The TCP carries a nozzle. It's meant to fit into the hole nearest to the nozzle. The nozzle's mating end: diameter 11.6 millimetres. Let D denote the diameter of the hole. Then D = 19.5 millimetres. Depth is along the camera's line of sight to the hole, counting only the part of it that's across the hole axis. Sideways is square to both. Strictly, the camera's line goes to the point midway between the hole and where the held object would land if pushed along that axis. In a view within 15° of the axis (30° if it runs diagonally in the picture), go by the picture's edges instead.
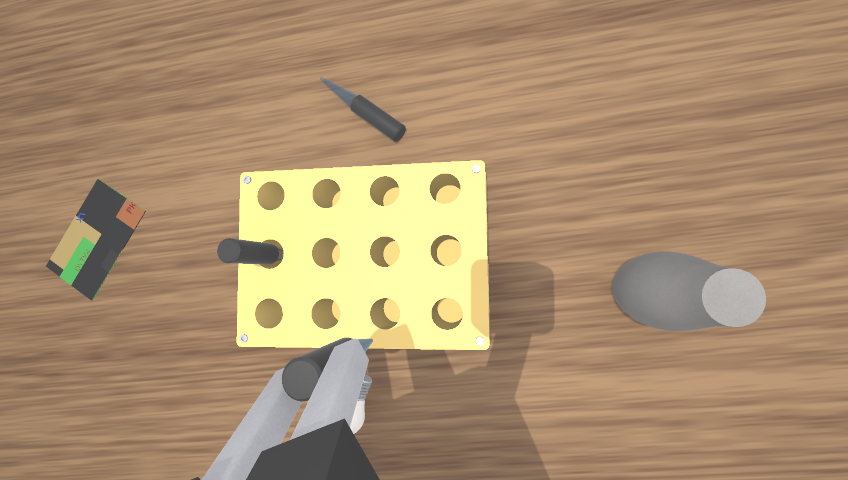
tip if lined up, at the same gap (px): (364, 322)
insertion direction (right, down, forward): [0.14, 0.07, 0.99]

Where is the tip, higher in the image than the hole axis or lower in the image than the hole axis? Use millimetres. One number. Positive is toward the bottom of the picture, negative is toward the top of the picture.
+10
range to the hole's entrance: 24.9 cm
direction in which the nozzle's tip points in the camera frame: [0.14, 0.09, 0.99]
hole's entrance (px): (385, 313)
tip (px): (370, 340)
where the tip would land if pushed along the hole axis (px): (390, 328)
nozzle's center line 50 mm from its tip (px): (334, 361)
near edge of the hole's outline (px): (398, 306)
